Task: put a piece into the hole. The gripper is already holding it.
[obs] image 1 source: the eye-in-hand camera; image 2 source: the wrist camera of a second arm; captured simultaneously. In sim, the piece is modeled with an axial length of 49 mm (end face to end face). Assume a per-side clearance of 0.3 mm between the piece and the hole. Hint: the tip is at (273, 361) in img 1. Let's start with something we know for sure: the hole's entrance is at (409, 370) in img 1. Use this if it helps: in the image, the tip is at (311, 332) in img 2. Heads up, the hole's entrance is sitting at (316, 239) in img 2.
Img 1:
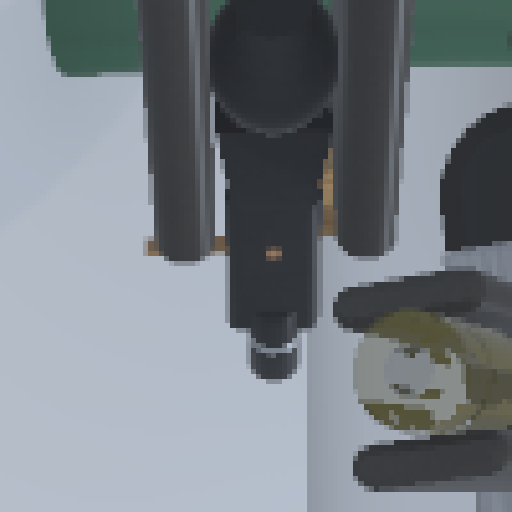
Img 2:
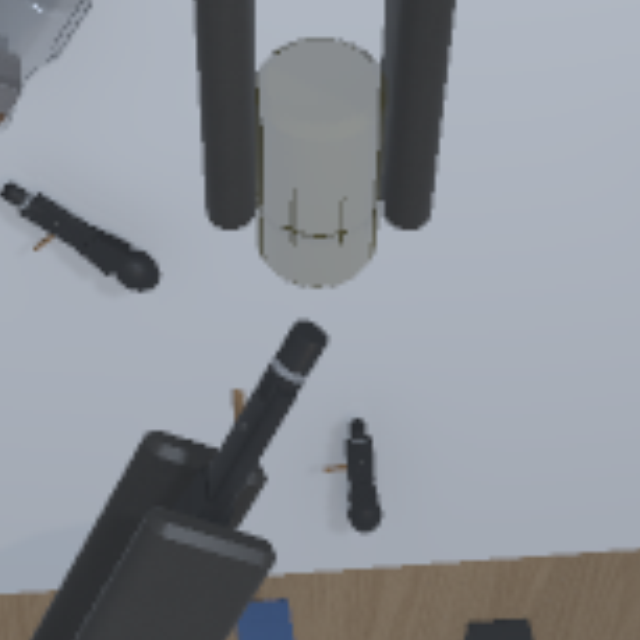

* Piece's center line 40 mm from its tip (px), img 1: (273, 87)
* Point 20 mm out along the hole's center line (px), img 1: (345, 359)
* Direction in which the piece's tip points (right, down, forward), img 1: [0.03, 0.59, 0.81]
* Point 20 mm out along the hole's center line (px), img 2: (314, 338)
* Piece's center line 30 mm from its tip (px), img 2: (205, 510)
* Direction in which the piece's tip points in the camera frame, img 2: [0.44, -0.79, -0.43]
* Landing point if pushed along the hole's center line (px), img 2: (314, 202)
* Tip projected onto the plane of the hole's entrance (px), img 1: (364, 375)

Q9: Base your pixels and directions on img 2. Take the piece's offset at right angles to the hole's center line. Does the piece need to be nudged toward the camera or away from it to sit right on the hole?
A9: Toward it

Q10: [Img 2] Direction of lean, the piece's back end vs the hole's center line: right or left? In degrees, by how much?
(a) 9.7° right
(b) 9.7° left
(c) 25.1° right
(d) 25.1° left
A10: d

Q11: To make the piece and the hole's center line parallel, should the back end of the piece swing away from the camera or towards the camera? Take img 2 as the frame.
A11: Away

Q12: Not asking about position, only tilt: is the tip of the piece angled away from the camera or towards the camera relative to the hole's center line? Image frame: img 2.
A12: Away
